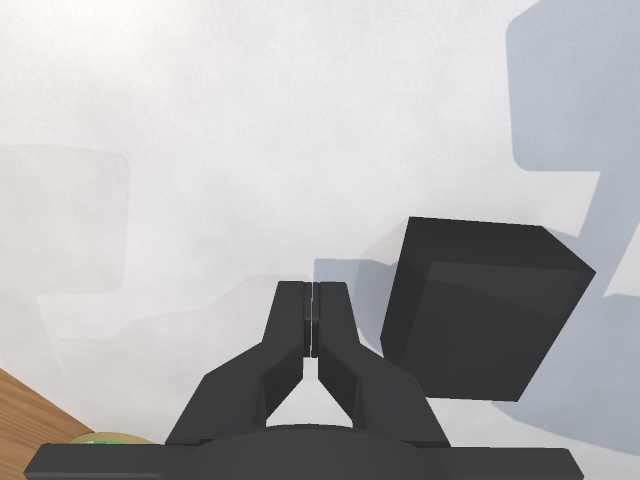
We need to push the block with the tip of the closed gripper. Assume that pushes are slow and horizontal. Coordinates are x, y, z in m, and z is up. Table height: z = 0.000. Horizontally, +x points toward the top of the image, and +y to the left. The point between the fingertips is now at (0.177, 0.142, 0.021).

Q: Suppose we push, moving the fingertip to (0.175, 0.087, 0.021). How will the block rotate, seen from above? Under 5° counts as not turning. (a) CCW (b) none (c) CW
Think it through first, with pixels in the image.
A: The push goes from (311, 300) to (465, 305).
In the image, it goes mostly right.
The center of mass is at (465, 312). Projected to the push's height, it's at (471, 323).
The push's line passes above the center of mass.
Pushing right, above the center of mass, turns it clockwise.
Answer: c

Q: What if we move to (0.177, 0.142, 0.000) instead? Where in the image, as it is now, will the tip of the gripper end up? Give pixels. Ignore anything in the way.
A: (312, 267)

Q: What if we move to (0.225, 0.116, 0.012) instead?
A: (395, 157)

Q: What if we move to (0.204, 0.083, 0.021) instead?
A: (499, 232)

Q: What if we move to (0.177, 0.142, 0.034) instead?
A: (311, 328)

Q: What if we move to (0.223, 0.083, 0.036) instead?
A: (546, 195)

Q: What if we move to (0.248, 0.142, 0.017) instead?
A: (308, 76)
